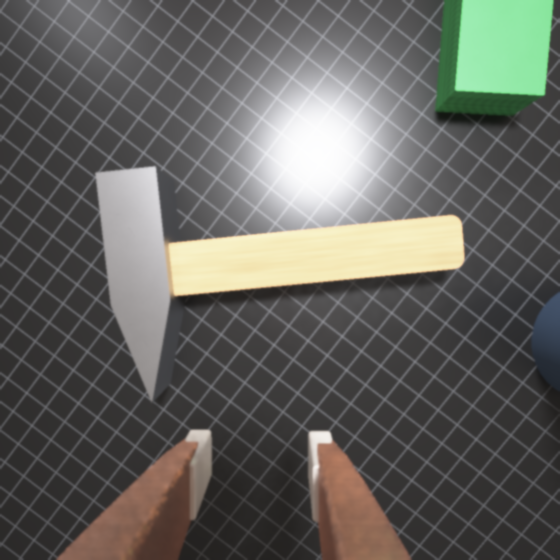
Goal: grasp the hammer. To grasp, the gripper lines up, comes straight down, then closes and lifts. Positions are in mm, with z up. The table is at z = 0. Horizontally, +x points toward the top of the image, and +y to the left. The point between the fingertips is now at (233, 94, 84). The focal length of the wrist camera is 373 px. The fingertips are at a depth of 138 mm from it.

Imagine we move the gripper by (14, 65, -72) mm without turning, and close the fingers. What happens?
It swings in the fingers, since they grip too far from its center of mass.
